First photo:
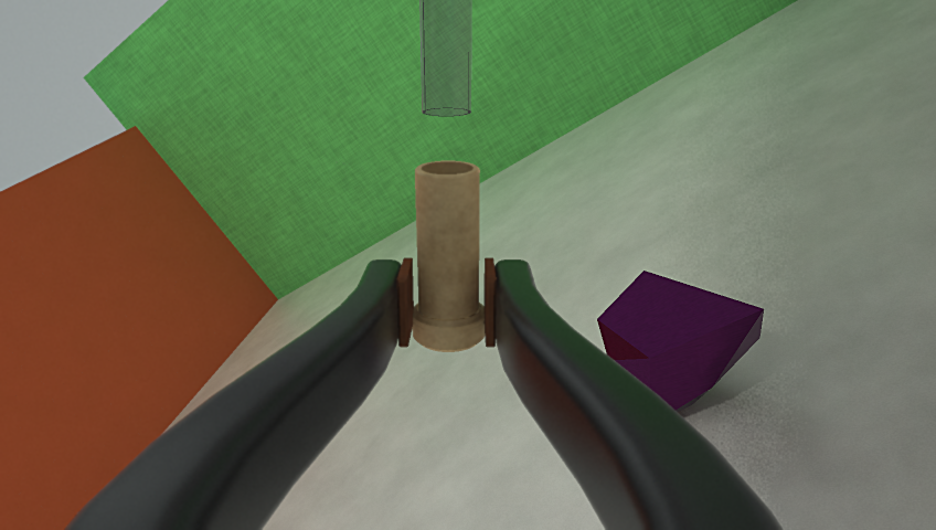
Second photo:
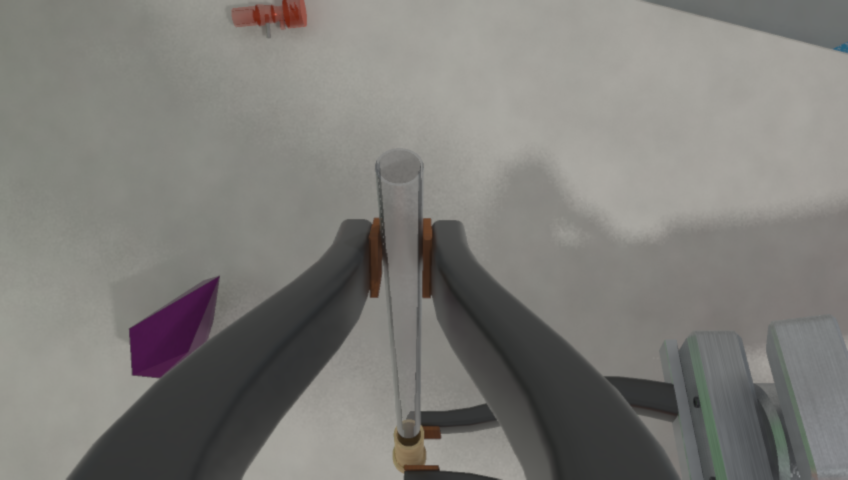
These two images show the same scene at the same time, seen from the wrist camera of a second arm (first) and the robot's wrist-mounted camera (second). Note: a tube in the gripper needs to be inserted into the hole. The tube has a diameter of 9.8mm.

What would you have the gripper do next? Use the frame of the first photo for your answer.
It's lined up and straight, so slide it straight in.
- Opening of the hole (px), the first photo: (447, 168)
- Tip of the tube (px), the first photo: (446, 111)
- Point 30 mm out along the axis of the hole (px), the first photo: (445, 11)
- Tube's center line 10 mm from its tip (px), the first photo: (446, 59)
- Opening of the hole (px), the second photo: (408, 434)
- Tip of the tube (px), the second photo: (408, 426)
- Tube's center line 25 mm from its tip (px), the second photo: (407, 406)
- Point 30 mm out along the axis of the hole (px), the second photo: (408, 411)
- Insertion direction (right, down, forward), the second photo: [-0.01, 0.54, 0.84]
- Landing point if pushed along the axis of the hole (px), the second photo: (408, 434)
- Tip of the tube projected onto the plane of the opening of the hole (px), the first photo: (447, 167)
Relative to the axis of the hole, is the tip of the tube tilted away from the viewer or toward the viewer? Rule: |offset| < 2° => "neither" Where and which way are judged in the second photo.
neither
